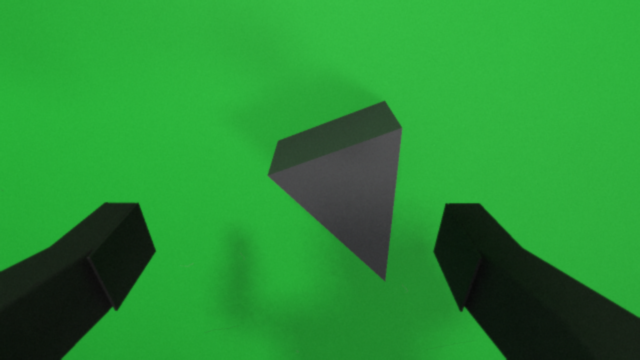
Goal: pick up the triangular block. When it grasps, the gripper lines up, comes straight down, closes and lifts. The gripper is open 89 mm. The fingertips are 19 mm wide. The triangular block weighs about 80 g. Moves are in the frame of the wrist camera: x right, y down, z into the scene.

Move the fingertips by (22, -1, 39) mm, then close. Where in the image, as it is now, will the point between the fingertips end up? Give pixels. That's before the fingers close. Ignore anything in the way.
(351, 211)

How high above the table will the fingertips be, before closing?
43 mm

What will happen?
The fingers miss it, and close on air.
